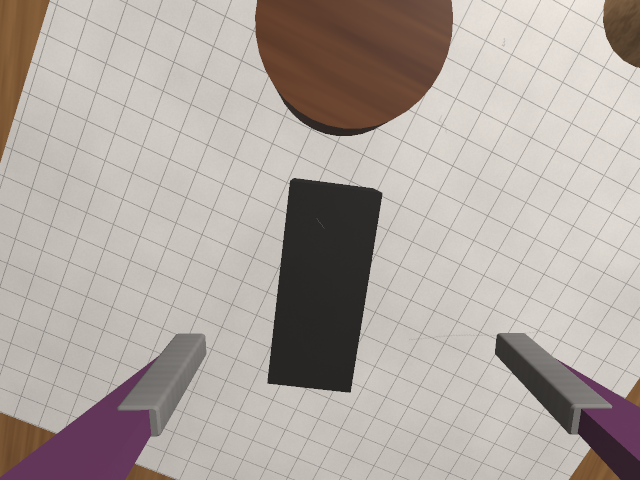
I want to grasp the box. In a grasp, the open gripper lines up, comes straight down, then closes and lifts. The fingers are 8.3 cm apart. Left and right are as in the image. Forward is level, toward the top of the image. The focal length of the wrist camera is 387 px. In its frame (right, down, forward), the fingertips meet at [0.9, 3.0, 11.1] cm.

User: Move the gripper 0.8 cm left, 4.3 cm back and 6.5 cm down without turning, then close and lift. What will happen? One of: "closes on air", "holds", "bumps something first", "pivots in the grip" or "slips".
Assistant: holds

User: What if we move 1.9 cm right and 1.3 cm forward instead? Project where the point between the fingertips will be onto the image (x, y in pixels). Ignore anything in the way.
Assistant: [420, 300]

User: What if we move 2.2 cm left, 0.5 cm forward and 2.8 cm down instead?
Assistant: [282, 294]
